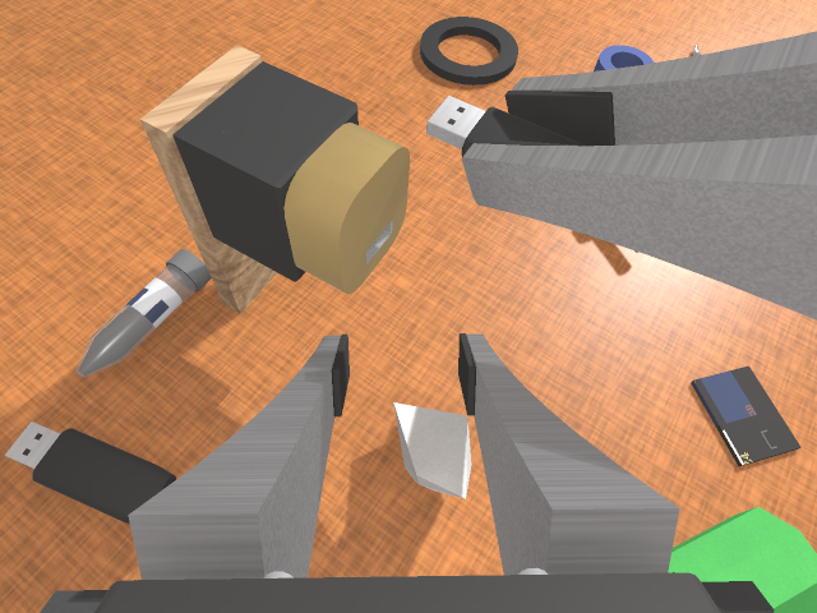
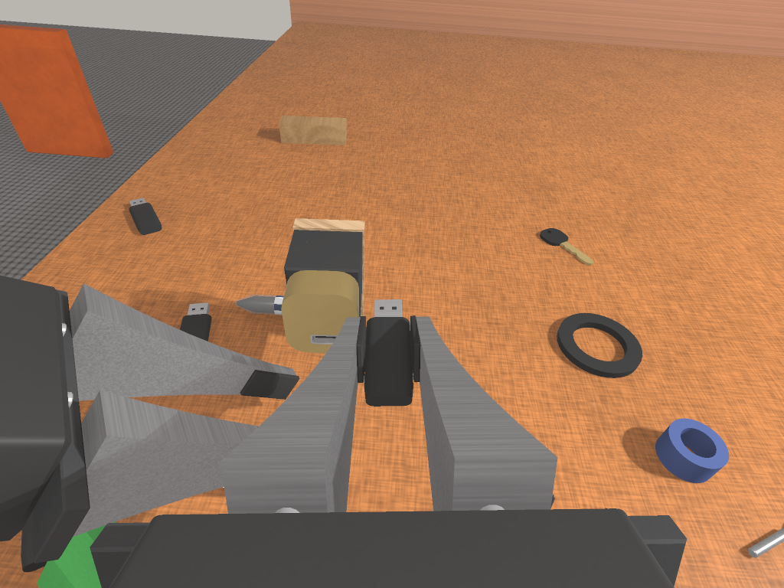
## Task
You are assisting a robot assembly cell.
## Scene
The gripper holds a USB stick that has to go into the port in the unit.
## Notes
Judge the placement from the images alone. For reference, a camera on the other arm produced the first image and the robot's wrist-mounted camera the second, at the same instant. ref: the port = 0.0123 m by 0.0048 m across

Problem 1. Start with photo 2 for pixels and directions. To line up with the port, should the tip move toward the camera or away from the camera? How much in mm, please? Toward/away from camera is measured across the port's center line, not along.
away, 26.7 mm
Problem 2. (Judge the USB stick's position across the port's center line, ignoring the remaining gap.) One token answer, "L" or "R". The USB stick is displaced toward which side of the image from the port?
R
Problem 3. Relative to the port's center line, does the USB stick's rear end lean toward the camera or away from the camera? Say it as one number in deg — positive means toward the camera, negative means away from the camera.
0.0
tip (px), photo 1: [437, 114]
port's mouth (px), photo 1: [379, 242]
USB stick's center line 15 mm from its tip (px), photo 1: [486, 135]
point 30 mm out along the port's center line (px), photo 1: [472, 289]
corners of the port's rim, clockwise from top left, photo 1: [390, 222], [390, 233], [367, 261], [367, 251]
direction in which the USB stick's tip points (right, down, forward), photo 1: [-0.86, -0.46, 0.22]
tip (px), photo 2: [388, 302]
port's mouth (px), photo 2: [325, 339]
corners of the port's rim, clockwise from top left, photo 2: [312, 335], [338, 336], [338, 343], [312, 342]
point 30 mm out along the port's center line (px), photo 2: [318, 392]
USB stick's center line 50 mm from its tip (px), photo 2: [388, 398]
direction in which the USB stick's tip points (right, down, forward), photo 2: [-0.01, -0.67, 0.74]
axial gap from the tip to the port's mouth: 0.2 mm
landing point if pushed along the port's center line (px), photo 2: [388, 302]
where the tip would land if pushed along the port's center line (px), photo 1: [436, 114]
